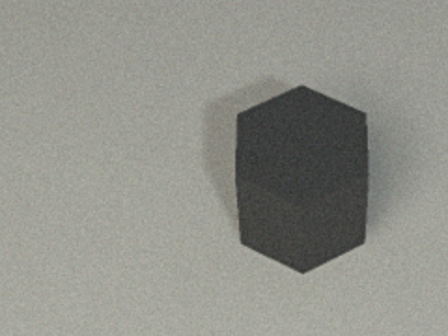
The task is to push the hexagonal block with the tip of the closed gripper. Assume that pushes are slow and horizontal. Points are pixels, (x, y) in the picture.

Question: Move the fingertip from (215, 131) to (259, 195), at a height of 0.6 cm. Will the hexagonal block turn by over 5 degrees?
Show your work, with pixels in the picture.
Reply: In the picture, it goes mostly down.
The center of mass is at (302, 180). Projected to the push's height, it's at (302, 202).
The push's line passes left of the center of mass.
Pushing down, left of the center of mass, turns it counterclockwise.
Answer: Yes.
